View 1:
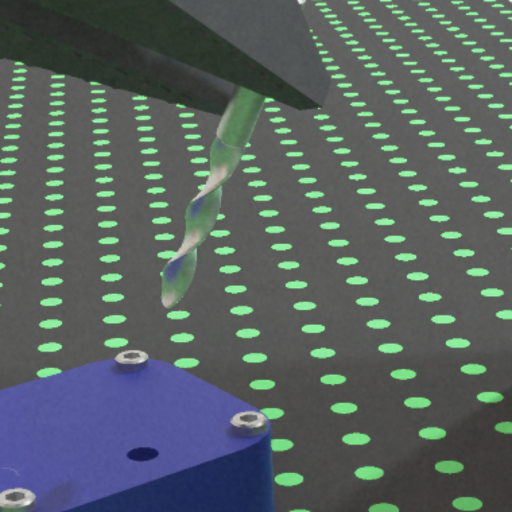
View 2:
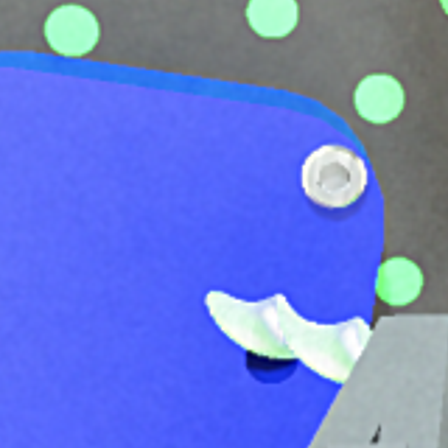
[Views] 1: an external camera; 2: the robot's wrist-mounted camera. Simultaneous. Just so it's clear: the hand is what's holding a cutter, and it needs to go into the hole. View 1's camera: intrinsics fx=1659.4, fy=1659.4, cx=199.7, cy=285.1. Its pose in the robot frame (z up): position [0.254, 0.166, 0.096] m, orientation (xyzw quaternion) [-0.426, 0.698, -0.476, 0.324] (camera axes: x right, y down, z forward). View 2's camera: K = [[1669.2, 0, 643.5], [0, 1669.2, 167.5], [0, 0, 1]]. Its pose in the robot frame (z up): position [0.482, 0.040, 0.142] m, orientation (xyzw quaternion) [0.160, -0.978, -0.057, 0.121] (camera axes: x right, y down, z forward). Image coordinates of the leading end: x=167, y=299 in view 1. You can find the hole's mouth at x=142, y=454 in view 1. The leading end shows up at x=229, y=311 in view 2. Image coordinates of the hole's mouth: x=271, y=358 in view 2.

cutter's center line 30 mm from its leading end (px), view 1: x=229, y=143
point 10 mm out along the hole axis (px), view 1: x=138, y=394
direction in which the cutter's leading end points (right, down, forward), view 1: [-0.31, 0.75, 0.59]
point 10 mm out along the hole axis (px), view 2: x=272, y=388
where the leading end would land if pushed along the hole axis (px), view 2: x=234, y=256
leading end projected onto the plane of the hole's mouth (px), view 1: x=175, y=427
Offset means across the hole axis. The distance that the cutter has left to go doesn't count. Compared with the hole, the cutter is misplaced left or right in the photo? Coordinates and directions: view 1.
Right
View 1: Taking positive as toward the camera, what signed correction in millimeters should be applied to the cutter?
+8.9 mm
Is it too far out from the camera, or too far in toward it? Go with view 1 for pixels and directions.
Too far out from the camera, 8.9 mm.
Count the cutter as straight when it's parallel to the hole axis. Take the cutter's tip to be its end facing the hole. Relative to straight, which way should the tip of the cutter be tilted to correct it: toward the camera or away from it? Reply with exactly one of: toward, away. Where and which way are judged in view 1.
toward
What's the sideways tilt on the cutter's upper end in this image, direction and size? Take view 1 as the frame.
Right, 19.6°
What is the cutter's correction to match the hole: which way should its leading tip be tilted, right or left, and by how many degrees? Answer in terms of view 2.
Right, 27.3 degrees
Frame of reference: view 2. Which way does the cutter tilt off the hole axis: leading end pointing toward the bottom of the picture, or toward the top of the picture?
down
